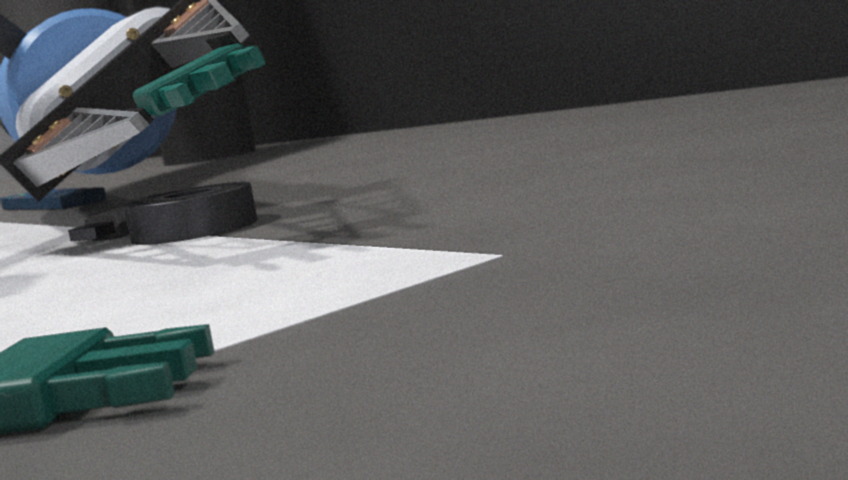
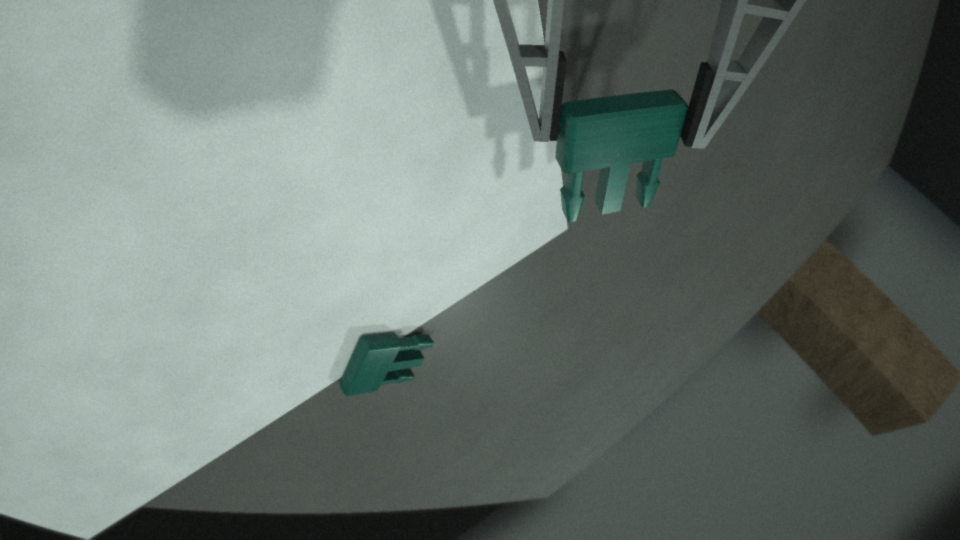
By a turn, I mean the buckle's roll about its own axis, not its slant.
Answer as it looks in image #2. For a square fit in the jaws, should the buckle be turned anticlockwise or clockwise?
Clockwise
